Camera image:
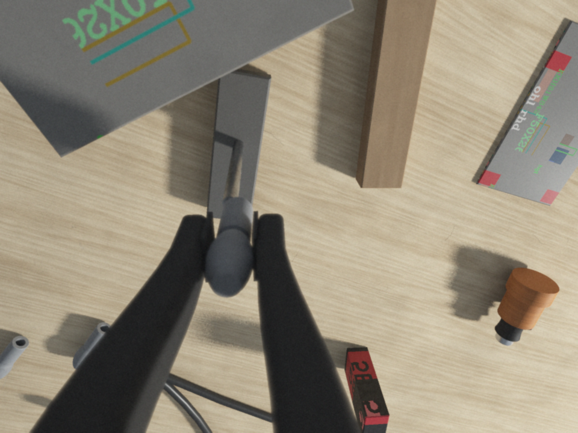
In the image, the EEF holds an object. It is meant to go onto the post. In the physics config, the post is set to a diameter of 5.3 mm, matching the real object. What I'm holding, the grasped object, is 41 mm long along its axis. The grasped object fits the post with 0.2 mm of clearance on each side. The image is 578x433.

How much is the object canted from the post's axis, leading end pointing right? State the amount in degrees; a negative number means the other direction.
1

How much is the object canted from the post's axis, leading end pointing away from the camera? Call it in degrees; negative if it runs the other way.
0

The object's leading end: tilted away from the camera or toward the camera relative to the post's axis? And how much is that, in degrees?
0°
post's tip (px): (230, 203)
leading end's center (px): (238, 210)
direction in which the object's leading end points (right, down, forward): [-0.05, -0.47, 0.88]
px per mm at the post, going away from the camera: 2.6
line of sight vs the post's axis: 26°
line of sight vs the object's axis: 28°
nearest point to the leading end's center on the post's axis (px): (229, 209)
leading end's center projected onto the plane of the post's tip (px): (238, 203)
